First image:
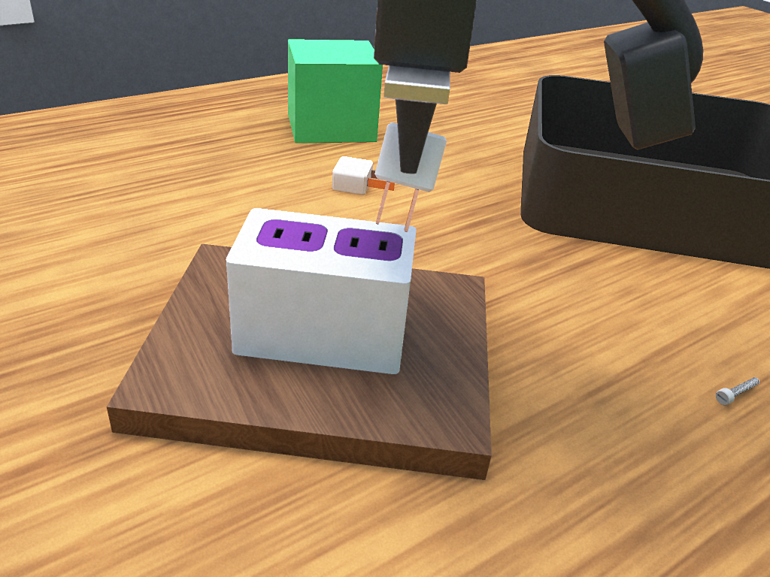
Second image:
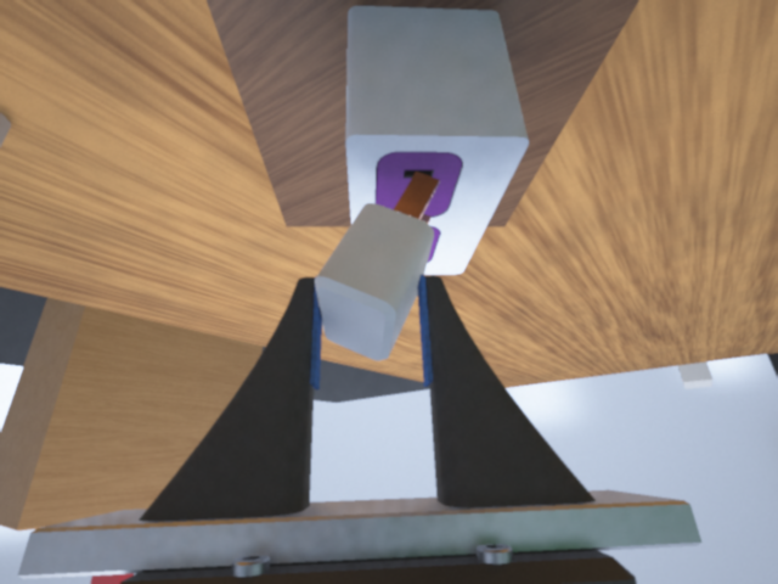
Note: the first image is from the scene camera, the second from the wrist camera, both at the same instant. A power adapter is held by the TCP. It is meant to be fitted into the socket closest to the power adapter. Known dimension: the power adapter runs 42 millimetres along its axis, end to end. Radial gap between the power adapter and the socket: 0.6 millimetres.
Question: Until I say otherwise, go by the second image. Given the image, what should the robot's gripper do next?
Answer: Tilt the power adapter's rear end 24 degrees right and 14 degrees away from the camera, pivoting on its tip. Shift the power adapter 2.1 mm left and 9.0 mm away from the camera. Then slide it straight in.
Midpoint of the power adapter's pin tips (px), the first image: [391, 227]
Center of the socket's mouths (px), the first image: [368, 243]
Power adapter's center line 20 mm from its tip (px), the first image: [403, 182]
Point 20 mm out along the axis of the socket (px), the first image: [371, 203]
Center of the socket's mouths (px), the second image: [415, 188]
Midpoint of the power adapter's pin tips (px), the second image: [424, 196]
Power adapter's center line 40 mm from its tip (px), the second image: [357, 318]
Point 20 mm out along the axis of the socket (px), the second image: [420, 248]
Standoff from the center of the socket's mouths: 9.8 mm
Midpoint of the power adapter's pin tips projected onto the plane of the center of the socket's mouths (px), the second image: [421, 166]
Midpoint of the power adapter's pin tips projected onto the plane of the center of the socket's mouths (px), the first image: [389, 246]
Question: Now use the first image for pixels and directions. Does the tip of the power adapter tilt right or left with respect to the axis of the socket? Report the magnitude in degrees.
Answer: Left, 10 degrees
